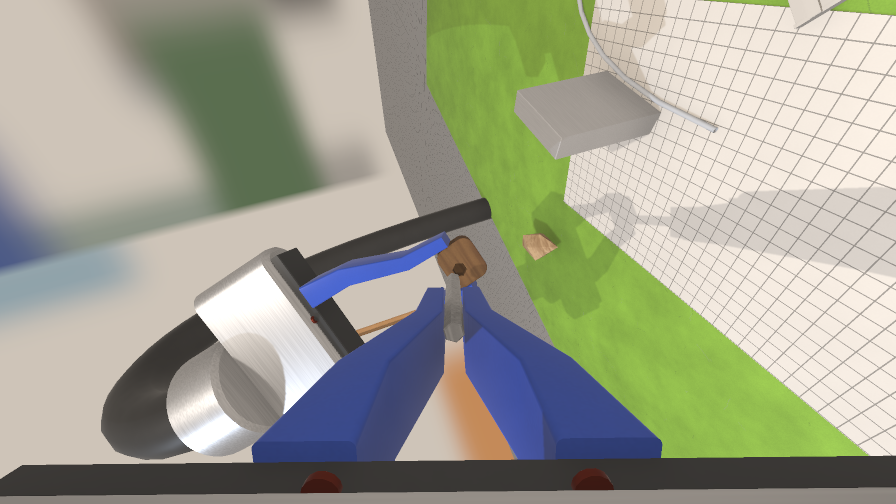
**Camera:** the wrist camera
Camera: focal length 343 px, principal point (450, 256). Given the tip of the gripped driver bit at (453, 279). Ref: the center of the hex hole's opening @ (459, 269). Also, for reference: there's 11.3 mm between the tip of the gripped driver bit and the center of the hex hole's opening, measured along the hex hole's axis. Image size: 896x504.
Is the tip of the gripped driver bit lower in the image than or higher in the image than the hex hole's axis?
lower
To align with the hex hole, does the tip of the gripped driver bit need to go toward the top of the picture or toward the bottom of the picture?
up
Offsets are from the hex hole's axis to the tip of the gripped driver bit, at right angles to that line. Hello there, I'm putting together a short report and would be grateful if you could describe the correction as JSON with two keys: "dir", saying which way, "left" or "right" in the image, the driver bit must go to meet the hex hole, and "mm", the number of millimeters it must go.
{"dir": "right", "mm": 4.4}
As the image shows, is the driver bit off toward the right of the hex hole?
No
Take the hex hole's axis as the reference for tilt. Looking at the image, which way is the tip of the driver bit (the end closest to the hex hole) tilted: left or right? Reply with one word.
right
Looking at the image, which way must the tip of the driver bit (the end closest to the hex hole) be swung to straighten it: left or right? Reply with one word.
left
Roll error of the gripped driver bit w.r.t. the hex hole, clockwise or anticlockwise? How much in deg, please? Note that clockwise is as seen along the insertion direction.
clockwise, 19°
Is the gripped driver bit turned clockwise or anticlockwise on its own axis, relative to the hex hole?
clockwise
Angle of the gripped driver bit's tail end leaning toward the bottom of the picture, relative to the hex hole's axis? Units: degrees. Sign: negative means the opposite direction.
1
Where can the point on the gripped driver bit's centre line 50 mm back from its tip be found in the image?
(453, 310)
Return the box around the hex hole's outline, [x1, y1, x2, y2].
[453, 263, 466, 276]
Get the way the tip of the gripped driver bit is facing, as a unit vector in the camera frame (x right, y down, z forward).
[0.01, -0.18, 0.98]
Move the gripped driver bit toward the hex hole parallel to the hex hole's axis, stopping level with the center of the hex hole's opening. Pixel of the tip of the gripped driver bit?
(452, 274)
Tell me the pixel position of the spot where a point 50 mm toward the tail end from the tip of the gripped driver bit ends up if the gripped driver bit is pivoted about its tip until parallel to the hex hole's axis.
(458, 307)
